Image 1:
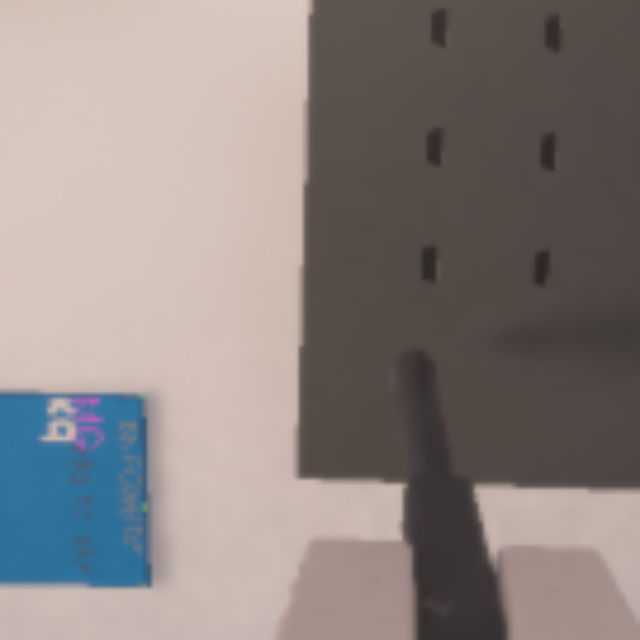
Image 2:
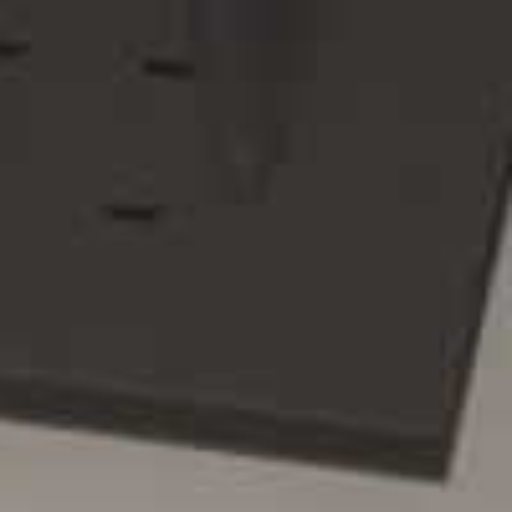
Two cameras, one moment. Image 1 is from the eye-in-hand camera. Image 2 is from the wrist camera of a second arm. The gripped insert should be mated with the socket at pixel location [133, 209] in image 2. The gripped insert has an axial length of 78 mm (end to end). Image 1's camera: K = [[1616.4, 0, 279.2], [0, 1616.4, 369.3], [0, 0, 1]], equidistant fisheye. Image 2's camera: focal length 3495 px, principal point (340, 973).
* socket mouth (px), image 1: (430, 263)
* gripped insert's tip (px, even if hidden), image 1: (410, 359)
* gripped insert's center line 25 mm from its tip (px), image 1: (422, 426)
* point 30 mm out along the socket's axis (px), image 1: (441, 315)
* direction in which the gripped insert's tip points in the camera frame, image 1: [0.03, -0.29, 0.96]
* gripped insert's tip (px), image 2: (247, 204)
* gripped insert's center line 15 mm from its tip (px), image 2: (235, 85)
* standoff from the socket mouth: 6.2 mm
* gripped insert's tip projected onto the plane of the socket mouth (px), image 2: (255, 249)
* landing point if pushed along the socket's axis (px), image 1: (408, 347)

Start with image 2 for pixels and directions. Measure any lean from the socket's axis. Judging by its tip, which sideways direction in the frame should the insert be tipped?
Right

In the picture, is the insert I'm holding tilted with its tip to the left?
Yes

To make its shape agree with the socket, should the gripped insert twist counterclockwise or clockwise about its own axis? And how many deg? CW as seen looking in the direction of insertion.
Unclear from this view: somewhere between 23° clockwise and 6° counterclockwise. A closer look or another angle would help.

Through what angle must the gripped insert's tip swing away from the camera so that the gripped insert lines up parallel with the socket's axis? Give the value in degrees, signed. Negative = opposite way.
0

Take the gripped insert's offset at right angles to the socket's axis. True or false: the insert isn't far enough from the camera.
True
